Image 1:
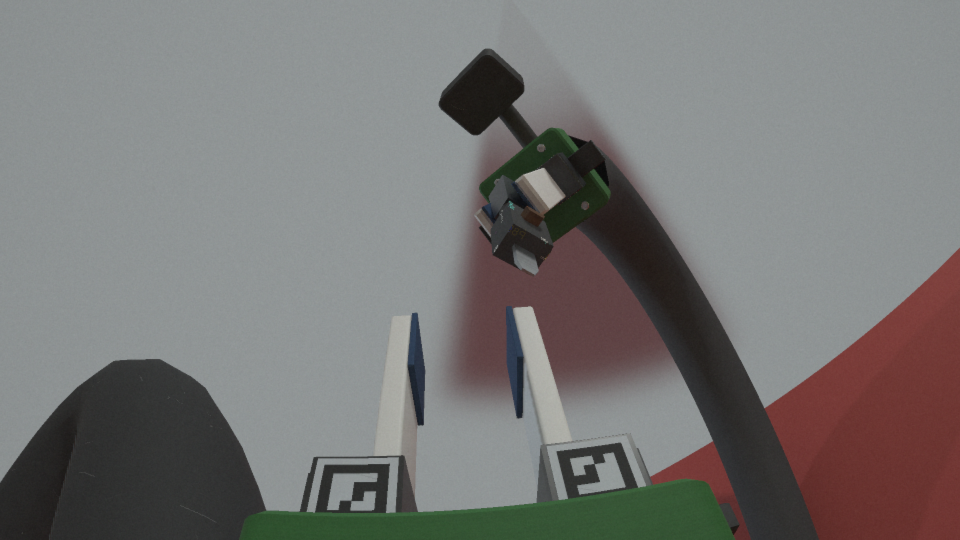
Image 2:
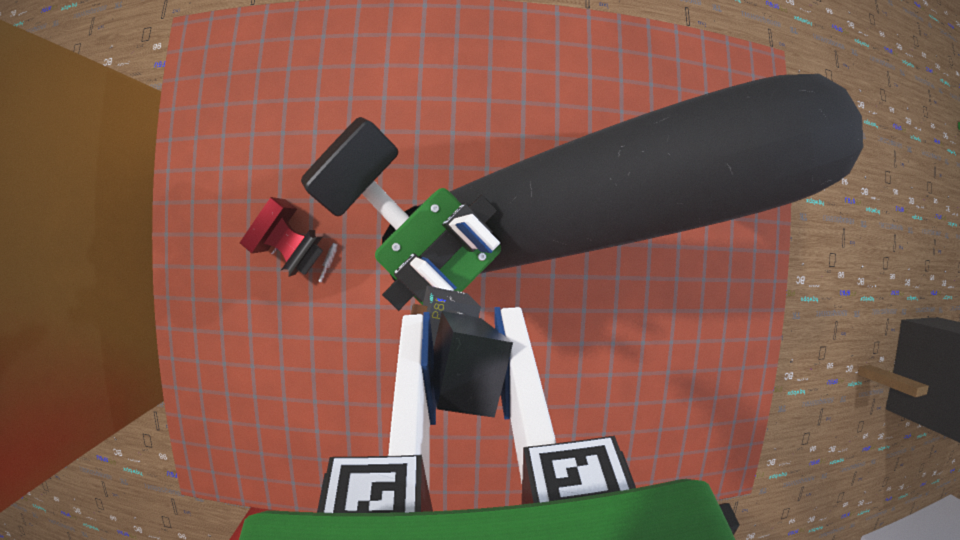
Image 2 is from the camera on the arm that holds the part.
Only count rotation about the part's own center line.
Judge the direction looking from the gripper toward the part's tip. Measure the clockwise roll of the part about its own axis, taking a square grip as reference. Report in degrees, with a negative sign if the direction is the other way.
17

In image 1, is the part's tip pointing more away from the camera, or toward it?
Toward

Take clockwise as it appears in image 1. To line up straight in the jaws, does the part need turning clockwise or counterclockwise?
Clockwise

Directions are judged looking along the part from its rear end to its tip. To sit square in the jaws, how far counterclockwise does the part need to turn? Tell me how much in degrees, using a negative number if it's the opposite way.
17
